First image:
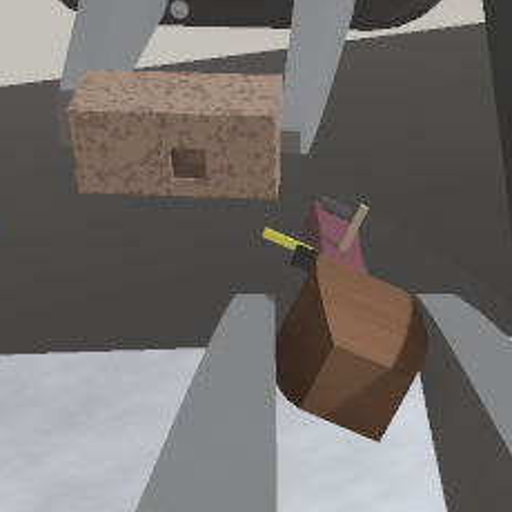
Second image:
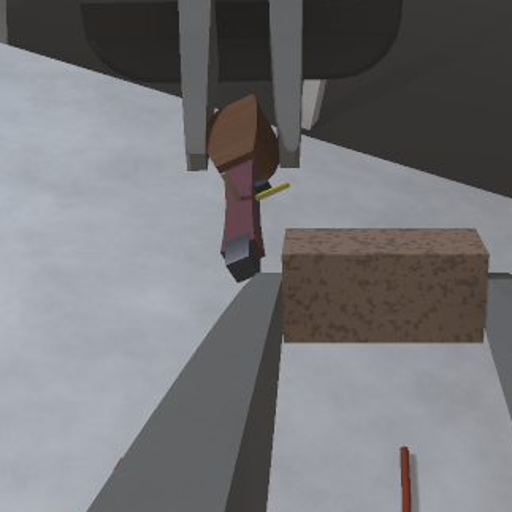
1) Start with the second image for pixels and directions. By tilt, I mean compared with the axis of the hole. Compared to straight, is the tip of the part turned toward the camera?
No
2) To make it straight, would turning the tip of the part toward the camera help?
Yes
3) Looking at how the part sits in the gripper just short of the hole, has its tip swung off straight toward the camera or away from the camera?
Its tip has swung 16° away from the camera.
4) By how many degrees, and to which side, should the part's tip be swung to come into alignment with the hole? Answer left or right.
6 degrees, left
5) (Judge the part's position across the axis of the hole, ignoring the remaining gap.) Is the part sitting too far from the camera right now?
Yes
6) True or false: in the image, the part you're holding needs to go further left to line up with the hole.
False
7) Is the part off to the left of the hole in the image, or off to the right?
It's off to the left.
